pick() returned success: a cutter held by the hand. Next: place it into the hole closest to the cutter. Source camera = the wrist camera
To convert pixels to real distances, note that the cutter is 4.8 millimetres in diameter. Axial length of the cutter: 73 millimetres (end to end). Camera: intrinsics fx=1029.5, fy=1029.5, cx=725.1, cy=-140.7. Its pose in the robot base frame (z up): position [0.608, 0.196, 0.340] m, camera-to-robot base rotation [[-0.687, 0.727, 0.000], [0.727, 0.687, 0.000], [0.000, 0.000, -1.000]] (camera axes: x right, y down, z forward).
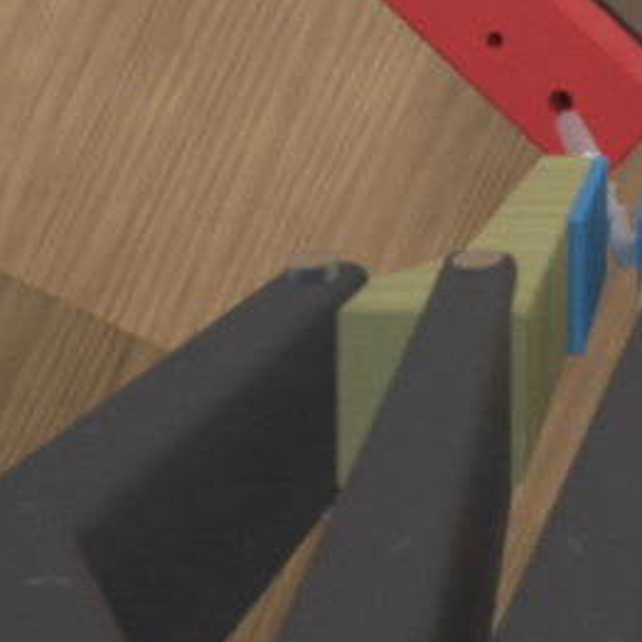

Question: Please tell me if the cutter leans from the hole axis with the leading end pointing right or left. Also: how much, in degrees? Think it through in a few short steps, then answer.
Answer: Leading end at (568, 123)
50 mm back along its center line: (606, 199)
If it were straight, that would be at (514, 214)
The difference has a component of 90.4 px right
At about 7.04 px/mm, that's 90.4 / 7.04 = 12.8 mm
Its back end leans asin(12.8 / 50) = 15° that way, so its leading end points left
=> 15° left

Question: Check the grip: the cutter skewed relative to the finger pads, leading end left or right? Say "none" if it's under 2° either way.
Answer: left

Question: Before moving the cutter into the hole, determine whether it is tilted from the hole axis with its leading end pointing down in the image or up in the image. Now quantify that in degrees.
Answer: 2° down

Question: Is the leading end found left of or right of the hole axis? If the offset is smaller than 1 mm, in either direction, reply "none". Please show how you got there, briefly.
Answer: Leading end at (568, 123), hole at (560, 102)
Gap along the axis ≈ 12.4 mm
Pushed straight in, it lands at (577, 107)
Its miss has a component of 17.5 px right
Scale that way ≈ 4.95 px/mm
Offset = 17.5 / 4.95 = 3.5 mm
=> right

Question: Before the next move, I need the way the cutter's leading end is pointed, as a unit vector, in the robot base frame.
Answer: [0.20, -0.17, -0.97]

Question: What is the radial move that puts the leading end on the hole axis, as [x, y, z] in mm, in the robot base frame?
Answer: [1.7, -3.2, 0.0]

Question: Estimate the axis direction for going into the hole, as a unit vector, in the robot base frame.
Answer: [0.00, 0.00, -1.00]

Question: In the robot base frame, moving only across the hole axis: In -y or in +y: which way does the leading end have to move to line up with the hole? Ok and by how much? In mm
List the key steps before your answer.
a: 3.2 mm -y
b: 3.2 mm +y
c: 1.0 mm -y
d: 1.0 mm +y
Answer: Move right ≈ -3.5 mm, along [-0.69, 0.73, 0.00]
Move down in the image ≈ -1.0 mm, along [0.73, 0.69, 0.00]
y: -3.5 × 0.73 + -1.0 × 0.69 = -3.2 mm
=> a

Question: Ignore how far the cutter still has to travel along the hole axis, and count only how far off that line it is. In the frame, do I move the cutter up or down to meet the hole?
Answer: up
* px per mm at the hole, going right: 5.0
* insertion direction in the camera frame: [0.00, 0.00, 1.00]
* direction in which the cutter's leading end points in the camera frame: [-0.26, 0.03, 0.97]
